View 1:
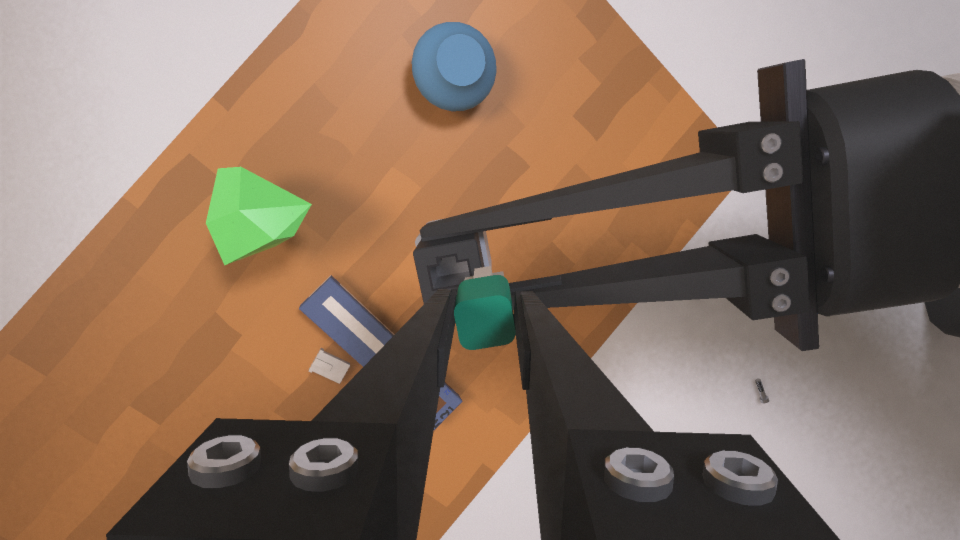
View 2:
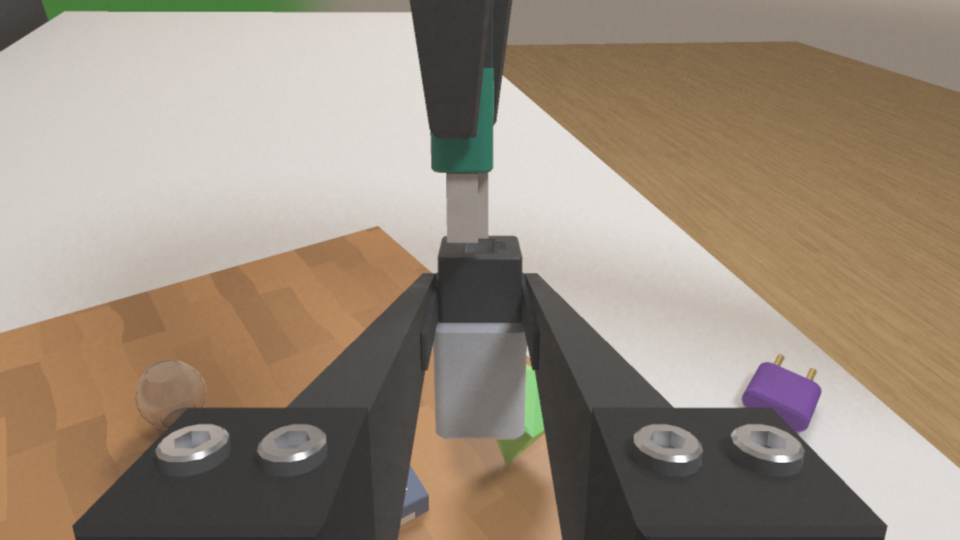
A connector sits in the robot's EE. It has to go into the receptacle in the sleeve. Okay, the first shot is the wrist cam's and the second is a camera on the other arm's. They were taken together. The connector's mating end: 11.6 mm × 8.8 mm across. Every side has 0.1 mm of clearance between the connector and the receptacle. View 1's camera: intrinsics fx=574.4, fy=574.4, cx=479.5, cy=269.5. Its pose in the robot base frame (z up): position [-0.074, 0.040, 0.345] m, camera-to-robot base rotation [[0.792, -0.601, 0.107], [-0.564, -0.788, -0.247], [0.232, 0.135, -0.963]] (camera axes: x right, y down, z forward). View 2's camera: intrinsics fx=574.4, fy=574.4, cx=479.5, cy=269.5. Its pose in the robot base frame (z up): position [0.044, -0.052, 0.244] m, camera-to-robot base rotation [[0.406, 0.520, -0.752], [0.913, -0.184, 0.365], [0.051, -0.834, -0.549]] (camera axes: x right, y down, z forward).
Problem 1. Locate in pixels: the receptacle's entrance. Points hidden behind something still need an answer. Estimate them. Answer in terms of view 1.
[450, 274]
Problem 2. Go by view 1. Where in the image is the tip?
[485, 284]
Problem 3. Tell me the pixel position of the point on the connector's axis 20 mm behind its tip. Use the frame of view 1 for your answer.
[485, 304]
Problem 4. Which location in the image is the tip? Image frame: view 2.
[463, 236]
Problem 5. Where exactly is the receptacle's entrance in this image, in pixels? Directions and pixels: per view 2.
[479, 245]
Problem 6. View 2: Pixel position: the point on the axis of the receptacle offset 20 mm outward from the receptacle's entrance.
[479, 162]
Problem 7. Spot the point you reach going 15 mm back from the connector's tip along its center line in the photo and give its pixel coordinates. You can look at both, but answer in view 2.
[462, 168]
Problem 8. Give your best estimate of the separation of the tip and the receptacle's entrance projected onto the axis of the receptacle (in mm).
5.1
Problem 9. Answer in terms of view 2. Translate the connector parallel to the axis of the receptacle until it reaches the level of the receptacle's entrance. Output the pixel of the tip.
[463, 258]
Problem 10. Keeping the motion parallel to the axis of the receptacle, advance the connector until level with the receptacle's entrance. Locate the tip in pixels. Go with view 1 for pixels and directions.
[486, 280]
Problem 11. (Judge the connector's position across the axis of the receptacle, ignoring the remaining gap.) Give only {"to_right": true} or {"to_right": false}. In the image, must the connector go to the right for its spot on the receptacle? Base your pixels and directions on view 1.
{"to_right": false}
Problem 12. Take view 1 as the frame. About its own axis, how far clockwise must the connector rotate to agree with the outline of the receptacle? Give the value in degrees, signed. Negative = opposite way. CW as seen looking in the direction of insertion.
0
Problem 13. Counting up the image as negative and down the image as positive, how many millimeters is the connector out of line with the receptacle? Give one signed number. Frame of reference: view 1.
+1.7 mm
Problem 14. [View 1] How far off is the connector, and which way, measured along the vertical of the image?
1.7 mm toward the bottom
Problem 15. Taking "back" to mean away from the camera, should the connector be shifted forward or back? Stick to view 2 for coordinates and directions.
back
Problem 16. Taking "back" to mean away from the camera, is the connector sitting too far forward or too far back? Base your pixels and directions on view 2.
too far forward
